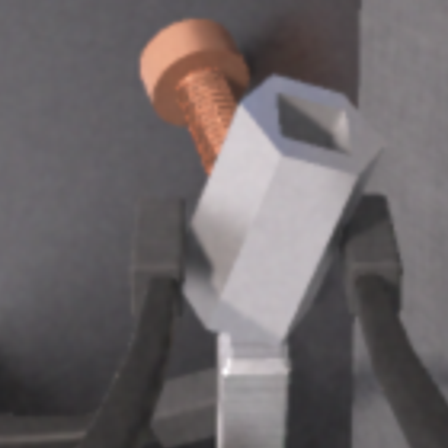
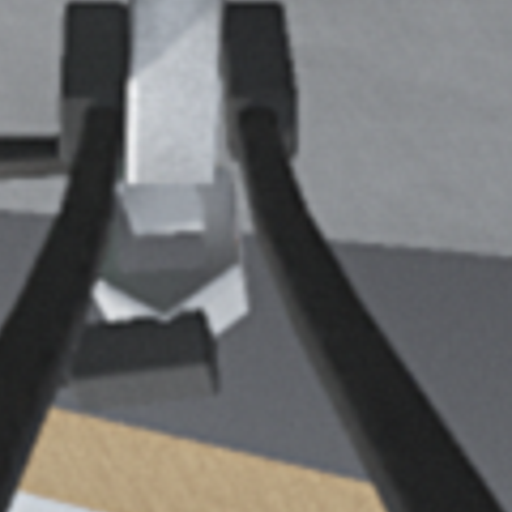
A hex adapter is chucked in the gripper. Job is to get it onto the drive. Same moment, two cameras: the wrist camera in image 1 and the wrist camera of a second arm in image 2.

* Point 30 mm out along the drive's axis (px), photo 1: (261, 181)
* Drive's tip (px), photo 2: (170, 151)
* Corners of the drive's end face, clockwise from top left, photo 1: (226, 317), (279, 316), (284, 361), (228, 363)
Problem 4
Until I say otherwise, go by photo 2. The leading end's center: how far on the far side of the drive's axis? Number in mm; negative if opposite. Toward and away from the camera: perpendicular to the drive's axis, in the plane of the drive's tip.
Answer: -2.4
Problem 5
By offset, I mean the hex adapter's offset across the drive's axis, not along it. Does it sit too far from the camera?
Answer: No.
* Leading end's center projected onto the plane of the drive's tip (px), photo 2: (160, 170)
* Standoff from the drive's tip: 10.9 mm
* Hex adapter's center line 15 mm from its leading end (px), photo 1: (276, 208)
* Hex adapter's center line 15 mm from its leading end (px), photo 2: (168, 249)
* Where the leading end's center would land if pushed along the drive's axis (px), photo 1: (238, 346)
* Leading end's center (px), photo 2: (159, 223)
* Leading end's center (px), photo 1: (240, 291)
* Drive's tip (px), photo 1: (254, 339)
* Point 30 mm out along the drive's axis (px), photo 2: (166, 288)
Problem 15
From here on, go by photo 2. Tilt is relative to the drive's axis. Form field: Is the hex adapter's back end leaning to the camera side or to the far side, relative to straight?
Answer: The back end leans 18° to the far side.
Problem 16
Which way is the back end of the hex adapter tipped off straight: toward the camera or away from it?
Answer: The back end is tipped away from the camera.
